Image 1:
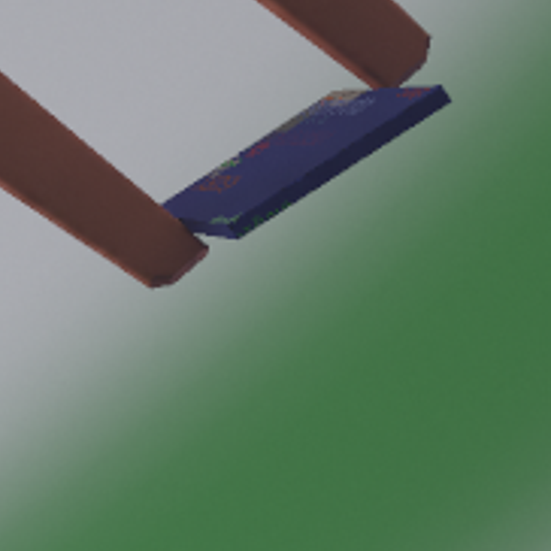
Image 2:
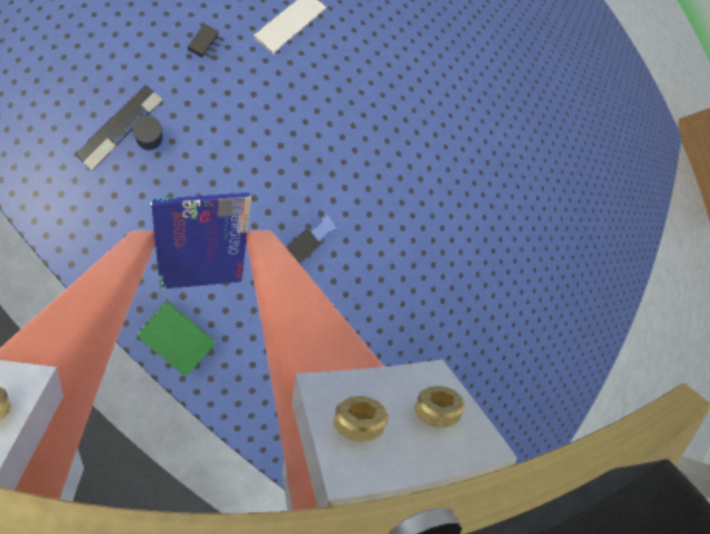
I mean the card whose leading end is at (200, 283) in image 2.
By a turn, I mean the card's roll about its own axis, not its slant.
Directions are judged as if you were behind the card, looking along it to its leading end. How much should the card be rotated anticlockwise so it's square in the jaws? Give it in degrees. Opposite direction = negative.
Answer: -9
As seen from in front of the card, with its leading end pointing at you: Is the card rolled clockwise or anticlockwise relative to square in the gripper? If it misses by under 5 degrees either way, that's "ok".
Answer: Clockwise
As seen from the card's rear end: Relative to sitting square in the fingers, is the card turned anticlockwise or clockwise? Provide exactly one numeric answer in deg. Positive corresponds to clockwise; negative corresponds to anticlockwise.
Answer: -9
